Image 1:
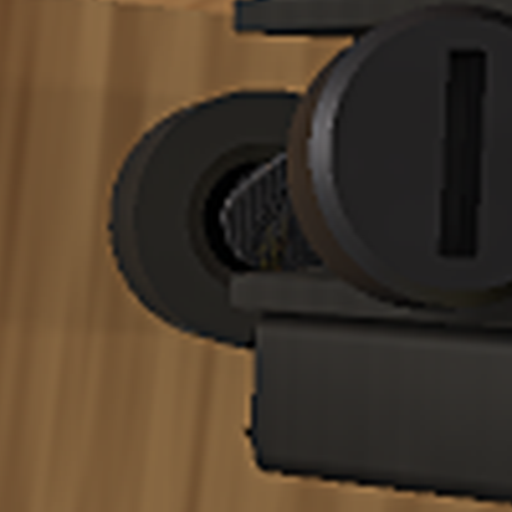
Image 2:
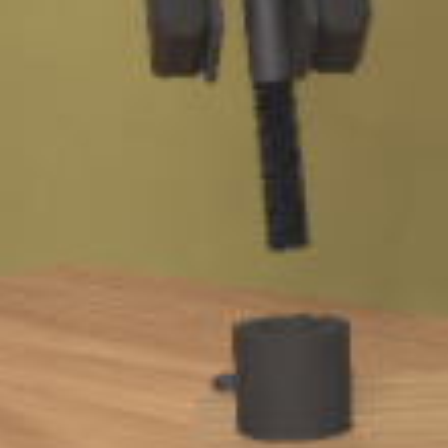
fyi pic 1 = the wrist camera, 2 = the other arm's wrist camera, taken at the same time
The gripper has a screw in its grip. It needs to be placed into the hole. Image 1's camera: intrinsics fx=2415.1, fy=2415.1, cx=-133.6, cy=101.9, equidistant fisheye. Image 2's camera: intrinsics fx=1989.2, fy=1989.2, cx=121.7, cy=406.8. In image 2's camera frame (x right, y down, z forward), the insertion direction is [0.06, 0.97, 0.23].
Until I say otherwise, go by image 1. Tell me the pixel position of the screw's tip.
(274, 219)
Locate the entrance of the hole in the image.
(263, 219)
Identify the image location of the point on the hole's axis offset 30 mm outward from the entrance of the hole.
(371, 216)
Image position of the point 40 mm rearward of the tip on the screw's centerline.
(446, 158)
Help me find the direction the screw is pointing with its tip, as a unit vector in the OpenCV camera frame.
[0.00, 0.10, 0.99]
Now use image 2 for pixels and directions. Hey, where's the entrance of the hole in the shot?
(290, 325)
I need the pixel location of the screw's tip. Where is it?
(288, 247)
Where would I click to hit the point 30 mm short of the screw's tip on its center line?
(266, 12)
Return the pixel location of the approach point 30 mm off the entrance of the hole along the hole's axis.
(280, 94)
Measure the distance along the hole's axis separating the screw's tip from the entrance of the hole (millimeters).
10.5 mm
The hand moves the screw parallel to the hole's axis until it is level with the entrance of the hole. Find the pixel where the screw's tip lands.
(292, 327)
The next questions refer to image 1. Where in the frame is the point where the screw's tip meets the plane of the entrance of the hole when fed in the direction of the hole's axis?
(244, 219)
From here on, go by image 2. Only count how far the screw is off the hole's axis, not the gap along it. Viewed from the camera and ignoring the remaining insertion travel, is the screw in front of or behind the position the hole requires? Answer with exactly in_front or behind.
in_front
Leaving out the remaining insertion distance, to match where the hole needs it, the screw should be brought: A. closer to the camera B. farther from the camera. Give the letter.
B
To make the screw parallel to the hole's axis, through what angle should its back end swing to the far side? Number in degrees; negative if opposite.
1
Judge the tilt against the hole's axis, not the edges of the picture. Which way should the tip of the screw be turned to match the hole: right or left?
Left
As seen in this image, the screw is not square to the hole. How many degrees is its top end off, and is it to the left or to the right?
3 degrees, to the left
